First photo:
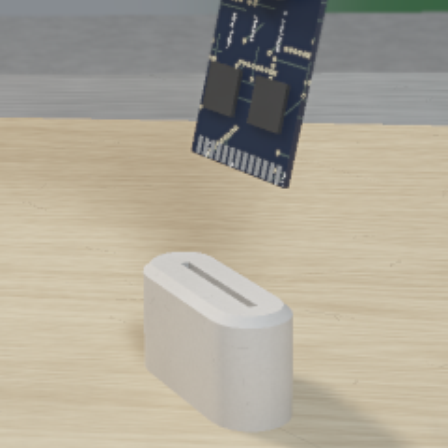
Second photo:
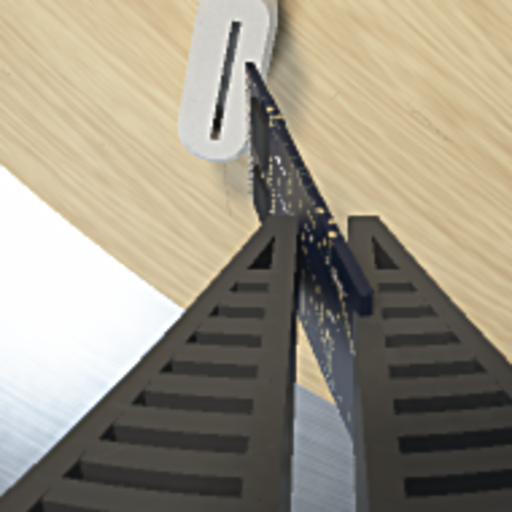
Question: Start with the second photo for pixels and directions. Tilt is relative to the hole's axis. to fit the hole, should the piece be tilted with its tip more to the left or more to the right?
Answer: right

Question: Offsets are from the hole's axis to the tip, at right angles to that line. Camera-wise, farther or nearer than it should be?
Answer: Nearer

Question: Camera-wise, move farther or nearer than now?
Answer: Farther

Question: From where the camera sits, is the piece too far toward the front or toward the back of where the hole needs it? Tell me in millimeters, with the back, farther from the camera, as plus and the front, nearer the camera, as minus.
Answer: -1 mm

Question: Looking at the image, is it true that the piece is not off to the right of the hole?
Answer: No

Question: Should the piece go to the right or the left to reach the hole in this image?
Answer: The left

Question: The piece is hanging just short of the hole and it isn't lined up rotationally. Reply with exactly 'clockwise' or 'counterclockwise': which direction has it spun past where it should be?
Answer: counterclockwise

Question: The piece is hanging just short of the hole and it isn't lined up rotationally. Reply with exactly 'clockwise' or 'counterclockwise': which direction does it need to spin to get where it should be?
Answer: clockwise
